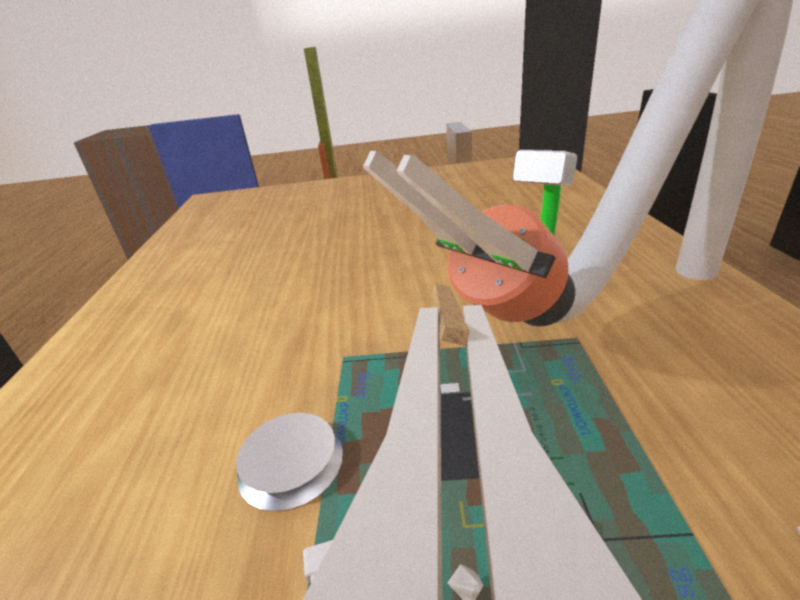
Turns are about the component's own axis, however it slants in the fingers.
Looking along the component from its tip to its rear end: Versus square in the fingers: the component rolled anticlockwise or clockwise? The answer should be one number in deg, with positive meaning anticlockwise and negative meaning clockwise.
18
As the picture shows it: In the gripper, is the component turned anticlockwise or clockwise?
clockwise
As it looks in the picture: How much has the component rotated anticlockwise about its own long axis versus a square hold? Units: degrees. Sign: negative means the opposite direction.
-18
